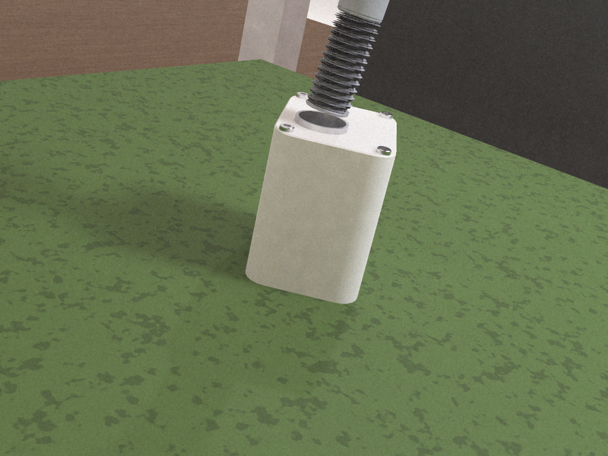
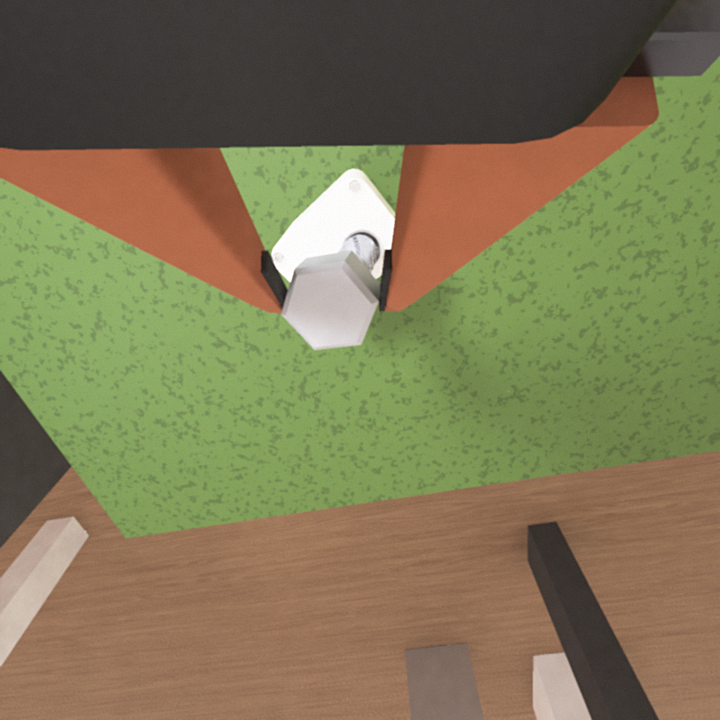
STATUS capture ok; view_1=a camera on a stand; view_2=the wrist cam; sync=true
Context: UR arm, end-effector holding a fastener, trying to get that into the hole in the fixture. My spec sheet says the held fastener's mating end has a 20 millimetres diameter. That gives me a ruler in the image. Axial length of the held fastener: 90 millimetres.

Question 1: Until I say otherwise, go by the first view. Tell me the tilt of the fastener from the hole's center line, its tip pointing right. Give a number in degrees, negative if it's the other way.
-6.3
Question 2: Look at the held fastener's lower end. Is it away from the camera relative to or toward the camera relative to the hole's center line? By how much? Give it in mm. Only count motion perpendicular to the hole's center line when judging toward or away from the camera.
away, 0.8 mm
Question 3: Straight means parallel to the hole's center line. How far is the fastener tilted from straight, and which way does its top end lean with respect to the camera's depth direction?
4.6 degrees, top end away from the camera
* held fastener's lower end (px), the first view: (326, 109)
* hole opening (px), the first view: (322, 119)
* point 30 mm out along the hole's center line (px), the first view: (338, 50)
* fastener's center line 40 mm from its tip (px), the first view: (358, 17)
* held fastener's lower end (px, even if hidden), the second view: (359, 253)
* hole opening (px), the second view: (361, 251)
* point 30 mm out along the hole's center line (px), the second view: (362, 266)
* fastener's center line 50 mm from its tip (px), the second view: (345, 278)
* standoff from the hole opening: 4.2 mm
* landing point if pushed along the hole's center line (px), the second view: (359, 251)
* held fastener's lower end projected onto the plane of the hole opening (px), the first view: (324, 119)
